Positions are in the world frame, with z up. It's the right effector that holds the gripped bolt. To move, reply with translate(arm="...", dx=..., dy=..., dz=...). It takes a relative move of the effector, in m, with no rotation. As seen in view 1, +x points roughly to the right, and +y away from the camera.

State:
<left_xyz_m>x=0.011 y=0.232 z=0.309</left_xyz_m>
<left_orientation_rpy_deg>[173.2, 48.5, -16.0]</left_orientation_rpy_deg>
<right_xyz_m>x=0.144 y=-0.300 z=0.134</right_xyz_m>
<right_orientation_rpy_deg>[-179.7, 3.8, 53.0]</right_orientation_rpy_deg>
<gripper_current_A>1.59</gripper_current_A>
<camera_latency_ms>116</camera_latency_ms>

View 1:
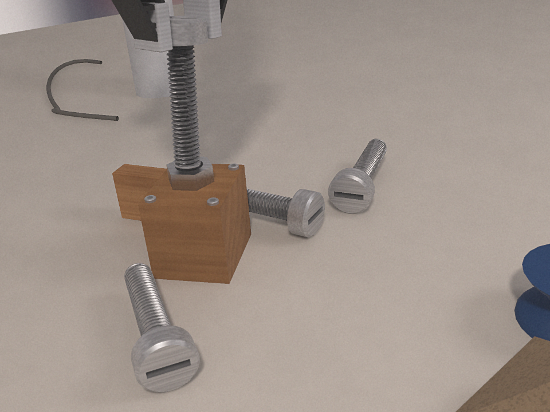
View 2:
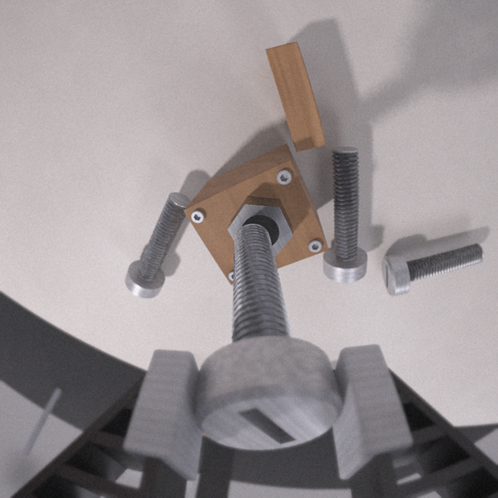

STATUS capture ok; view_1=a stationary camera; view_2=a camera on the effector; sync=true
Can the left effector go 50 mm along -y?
translate(arm="left", dx=0.000, dy=-0.050, dz=0.000)
